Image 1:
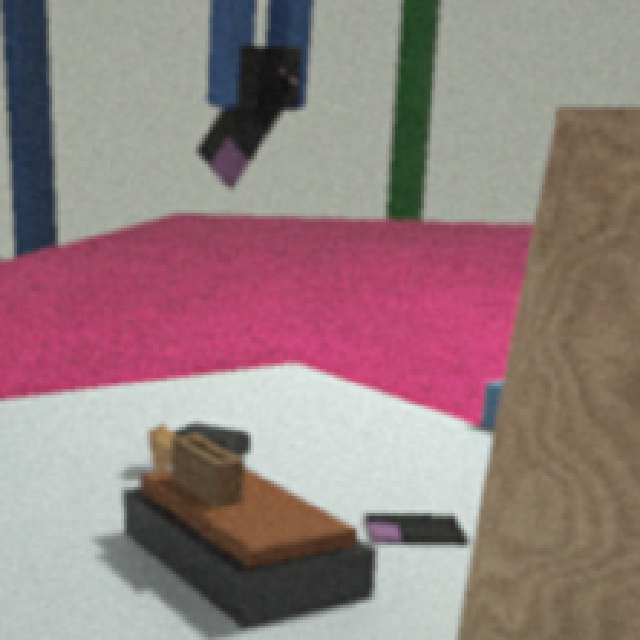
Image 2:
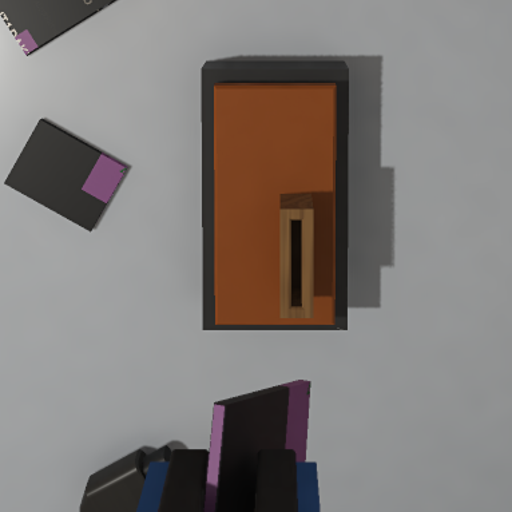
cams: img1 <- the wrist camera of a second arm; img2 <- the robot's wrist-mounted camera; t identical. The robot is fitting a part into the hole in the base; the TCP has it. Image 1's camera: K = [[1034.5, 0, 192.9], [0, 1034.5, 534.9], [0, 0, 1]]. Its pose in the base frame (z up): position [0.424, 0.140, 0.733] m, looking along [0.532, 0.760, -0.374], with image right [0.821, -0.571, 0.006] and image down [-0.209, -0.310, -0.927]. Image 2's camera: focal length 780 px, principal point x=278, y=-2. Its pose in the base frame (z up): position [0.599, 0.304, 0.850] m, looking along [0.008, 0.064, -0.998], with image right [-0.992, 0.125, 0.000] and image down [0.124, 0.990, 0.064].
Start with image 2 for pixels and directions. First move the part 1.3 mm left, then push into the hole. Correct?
Not yet. That move goes the wrong way. Tilt the part's rear end 24° right and 25° away from the camera, pivoting on its leading end. Move the part 1.3 mm right. Then slide it straight in.
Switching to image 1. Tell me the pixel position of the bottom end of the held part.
x=213, y=170
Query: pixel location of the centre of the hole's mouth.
x=206, y=448
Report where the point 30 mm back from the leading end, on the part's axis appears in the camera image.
x=274, y=74
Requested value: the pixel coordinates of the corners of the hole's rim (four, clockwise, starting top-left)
x=184, y=439, x=192, y=437, x=230, y=458, x=222, y=460
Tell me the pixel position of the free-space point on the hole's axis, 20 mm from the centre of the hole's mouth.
x=207, y=385
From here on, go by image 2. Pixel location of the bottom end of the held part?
x=300, y=455
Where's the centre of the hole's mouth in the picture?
x=296, y=264
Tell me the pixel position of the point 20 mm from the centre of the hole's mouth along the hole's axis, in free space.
x=298, y=296
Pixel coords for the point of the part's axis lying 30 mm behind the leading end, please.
x=217, y=495
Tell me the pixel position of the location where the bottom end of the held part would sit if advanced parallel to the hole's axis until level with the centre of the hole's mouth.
x=292, y=265
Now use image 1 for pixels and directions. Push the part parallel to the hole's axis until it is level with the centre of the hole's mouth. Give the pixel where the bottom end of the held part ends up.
x=209, y=447
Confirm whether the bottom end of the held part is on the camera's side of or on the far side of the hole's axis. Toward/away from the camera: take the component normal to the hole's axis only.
Far side
